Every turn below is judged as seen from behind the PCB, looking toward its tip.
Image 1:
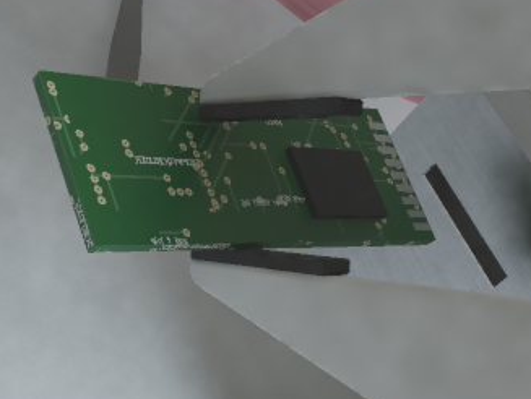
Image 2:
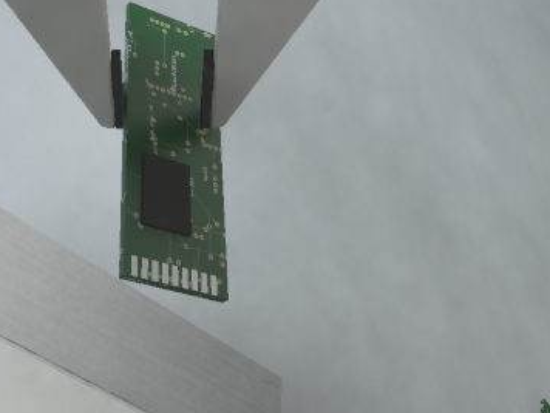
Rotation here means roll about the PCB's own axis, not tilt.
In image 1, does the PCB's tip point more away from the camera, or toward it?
Away
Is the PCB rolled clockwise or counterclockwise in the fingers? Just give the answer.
Counterclockwise
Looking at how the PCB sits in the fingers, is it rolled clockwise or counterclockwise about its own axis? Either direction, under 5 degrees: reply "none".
Counterclockwise
